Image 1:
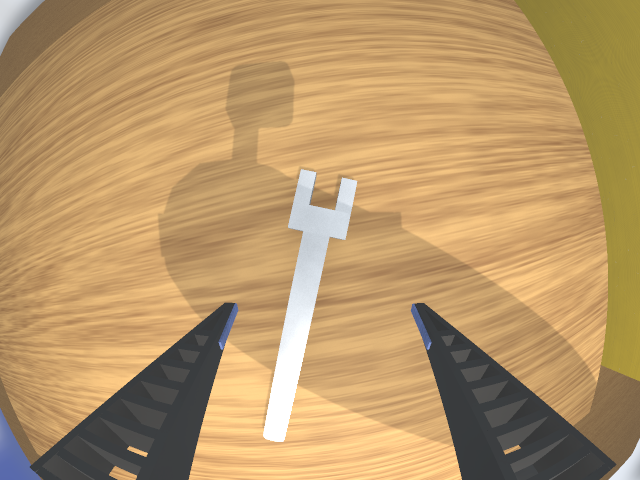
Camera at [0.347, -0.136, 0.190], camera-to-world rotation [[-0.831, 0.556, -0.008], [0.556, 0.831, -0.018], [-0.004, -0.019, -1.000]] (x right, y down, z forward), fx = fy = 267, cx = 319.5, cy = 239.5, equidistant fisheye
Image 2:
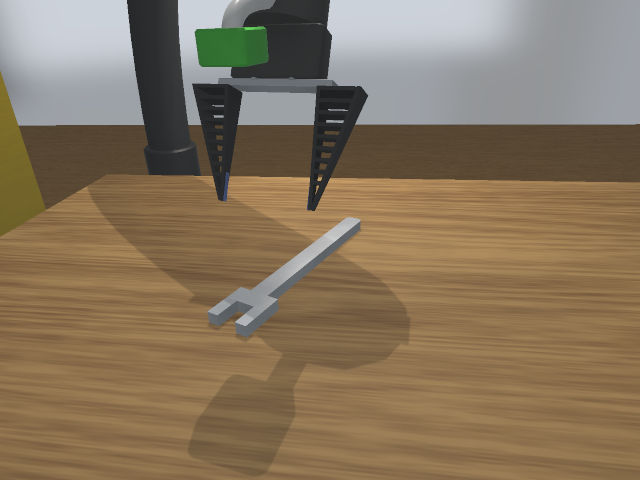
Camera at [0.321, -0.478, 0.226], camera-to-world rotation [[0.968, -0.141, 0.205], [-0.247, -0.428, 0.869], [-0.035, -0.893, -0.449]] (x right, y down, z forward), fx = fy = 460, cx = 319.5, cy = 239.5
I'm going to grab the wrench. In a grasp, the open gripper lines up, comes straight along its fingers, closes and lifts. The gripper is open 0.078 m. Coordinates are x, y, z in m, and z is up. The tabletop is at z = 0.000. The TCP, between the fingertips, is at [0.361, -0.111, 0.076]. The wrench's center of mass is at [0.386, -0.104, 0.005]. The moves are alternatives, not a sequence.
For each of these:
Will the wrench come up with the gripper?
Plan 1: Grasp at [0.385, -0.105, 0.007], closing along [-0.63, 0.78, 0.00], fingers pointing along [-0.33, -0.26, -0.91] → Yes
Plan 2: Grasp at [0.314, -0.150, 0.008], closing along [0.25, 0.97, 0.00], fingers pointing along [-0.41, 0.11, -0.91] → No
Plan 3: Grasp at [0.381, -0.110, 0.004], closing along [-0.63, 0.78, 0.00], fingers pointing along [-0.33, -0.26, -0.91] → Yes
